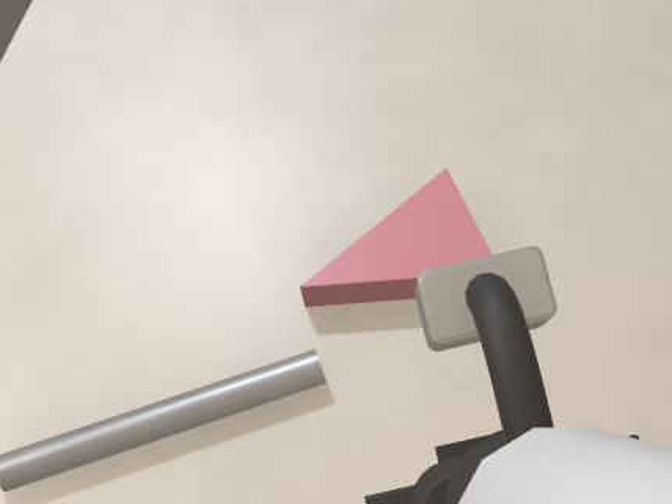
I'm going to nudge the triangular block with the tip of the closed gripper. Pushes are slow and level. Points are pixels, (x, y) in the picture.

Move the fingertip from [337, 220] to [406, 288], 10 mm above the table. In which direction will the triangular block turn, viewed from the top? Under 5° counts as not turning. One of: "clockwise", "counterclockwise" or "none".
counterclockwise
